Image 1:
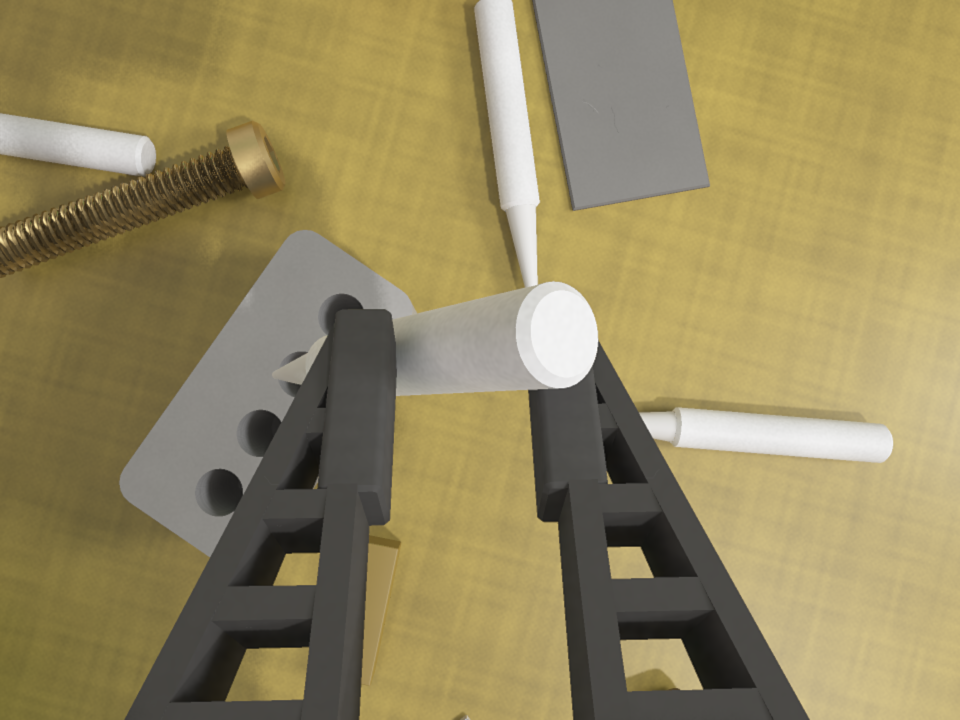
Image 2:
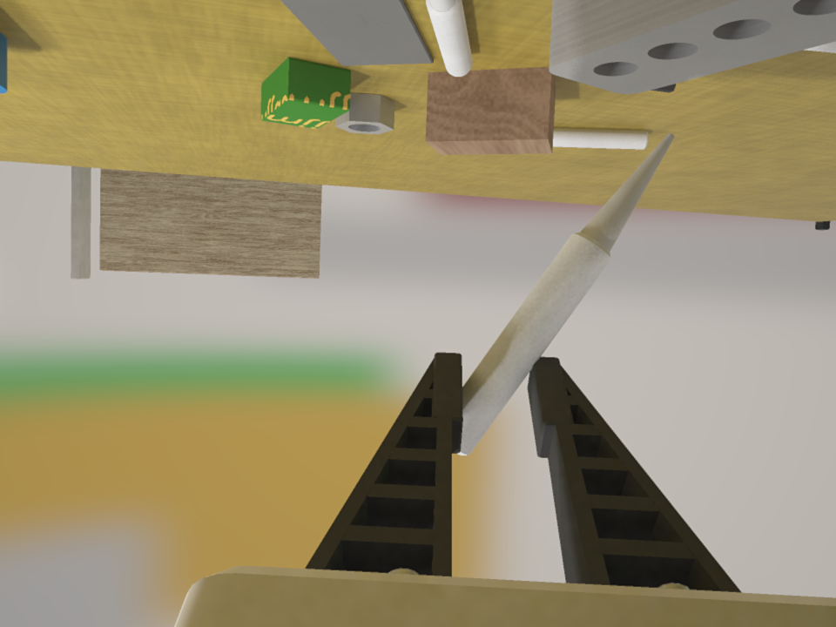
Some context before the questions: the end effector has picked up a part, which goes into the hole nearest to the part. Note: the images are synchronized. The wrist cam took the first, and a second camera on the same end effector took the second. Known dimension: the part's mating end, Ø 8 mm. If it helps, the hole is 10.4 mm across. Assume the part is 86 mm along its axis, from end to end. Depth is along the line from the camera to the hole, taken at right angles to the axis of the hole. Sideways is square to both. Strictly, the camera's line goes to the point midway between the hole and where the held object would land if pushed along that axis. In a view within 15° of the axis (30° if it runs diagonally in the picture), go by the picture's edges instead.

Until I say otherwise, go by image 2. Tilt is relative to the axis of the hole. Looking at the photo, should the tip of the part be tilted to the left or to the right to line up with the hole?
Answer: To the left.
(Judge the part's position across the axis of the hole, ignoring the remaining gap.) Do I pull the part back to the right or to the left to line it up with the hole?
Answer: left
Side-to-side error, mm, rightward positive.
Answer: 0.9 mm
